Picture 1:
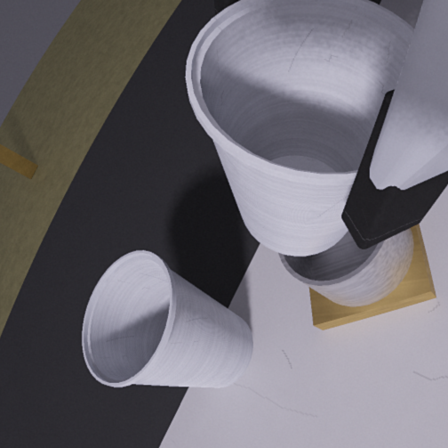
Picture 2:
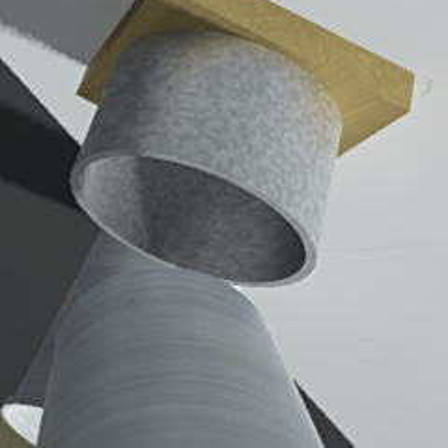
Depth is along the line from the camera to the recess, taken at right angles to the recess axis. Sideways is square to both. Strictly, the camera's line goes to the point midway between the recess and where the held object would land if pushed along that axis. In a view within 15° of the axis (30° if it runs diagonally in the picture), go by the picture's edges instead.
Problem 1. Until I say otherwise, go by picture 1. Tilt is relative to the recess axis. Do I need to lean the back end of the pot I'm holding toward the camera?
No.

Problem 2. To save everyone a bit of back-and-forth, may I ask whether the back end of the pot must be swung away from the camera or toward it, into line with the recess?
Away

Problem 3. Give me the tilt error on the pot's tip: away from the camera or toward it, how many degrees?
Away from the camera, 27°

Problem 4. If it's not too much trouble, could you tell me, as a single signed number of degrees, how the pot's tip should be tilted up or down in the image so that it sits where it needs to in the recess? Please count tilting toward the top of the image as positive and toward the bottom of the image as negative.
+24°

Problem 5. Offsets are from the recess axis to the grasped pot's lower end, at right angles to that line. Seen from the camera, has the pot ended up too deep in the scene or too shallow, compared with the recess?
Too shallow

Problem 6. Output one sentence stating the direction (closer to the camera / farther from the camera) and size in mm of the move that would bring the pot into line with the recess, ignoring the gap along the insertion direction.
Move it 2.0 mm farther from the camera.

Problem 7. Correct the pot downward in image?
No

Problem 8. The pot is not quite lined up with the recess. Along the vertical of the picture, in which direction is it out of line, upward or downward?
Downward
